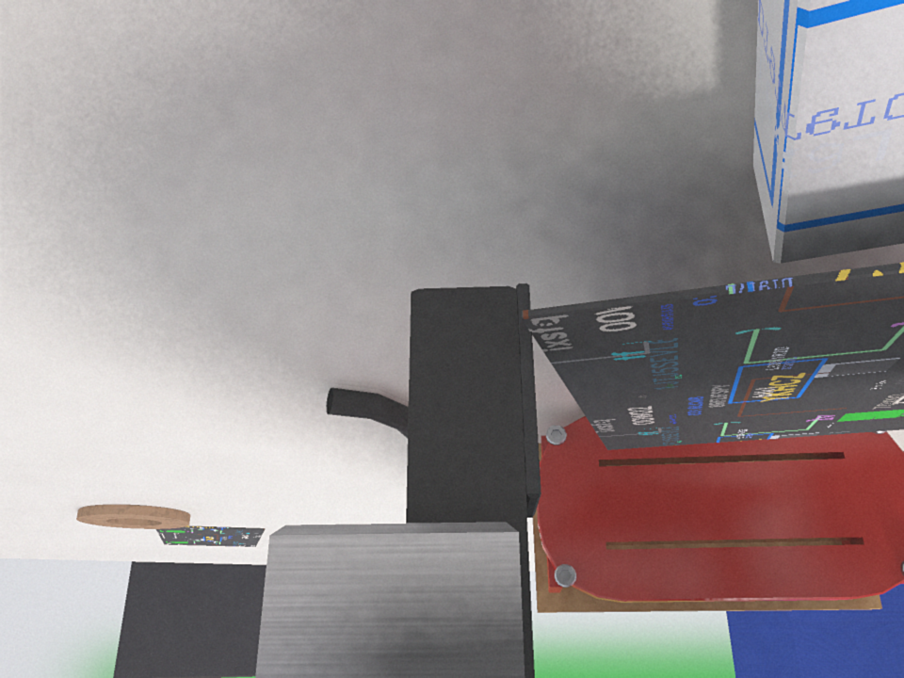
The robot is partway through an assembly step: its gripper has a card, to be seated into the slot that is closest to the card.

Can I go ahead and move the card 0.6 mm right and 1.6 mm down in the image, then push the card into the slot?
Not yet. That move goes the wrong way. Tilt the card's rear end 10° right and 5° up in the image, pivoting on its tip. Move the card 0.6 mm right and 1.6 mm up in the image. Then push it straight in.
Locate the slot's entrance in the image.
[719, 459]
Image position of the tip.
[747, 438]
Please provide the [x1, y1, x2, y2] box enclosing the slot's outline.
[601, 451, 841, 466]
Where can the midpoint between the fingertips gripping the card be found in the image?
[796, 298]
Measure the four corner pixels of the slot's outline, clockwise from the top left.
[601, 459], [840, 451], [841, 458], [602, 466]
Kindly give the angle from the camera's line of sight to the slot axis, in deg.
18°
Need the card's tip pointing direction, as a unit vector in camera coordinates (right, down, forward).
[0.30, 0.29, 0.91]
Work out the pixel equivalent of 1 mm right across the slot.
4.5
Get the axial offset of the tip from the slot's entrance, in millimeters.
25.9 mm
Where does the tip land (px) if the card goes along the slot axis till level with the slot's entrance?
[717, 466]
